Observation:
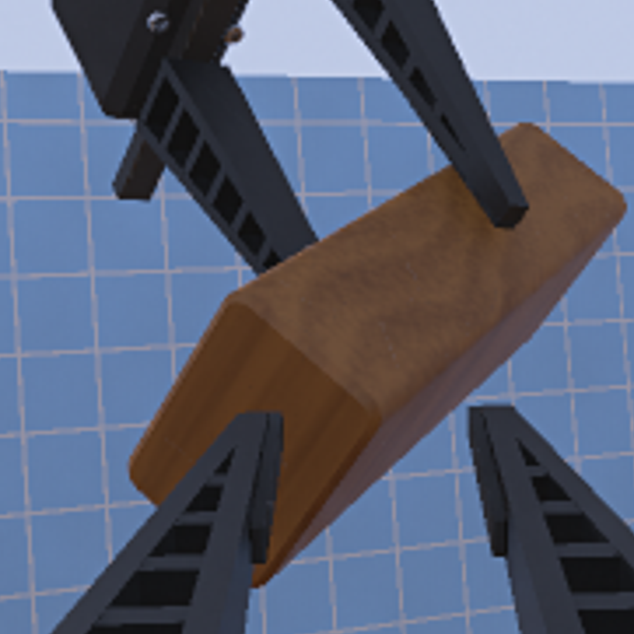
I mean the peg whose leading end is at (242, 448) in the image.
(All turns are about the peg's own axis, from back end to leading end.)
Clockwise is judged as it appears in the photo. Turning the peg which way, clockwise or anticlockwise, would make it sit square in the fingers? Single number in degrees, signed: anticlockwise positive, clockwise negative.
3
